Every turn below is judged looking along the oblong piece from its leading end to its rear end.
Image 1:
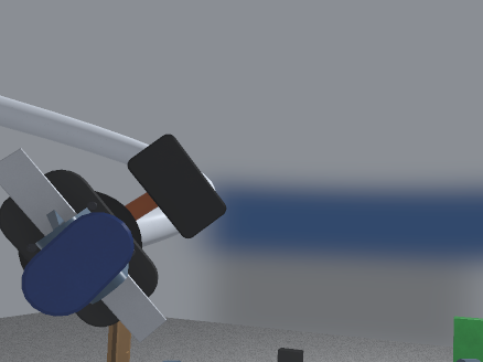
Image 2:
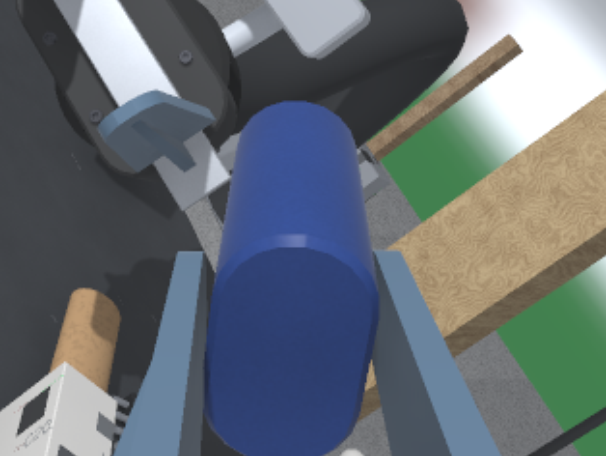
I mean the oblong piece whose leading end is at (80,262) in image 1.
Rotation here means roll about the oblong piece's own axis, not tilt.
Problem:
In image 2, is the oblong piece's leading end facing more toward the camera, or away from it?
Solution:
Away
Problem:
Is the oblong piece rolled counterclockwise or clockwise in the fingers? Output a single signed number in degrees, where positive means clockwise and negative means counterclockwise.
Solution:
-7.3
